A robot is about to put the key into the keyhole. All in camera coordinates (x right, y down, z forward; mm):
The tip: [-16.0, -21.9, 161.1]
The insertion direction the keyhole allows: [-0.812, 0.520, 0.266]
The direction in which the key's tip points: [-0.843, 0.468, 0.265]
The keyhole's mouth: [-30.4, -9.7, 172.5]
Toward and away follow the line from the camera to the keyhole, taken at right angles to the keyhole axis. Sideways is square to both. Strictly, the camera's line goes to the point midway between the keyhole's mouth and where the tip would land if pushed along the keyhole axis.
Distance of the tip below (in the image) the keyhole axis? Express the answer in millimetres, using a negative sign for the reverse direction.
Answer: -3
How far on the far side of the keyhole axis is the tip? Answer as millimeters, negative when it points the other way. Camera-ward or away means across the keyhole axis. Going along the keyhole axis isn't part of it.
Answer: -5
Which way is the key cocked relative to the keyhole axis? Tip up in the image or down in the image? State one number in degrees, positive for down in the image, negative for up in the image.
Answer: -3
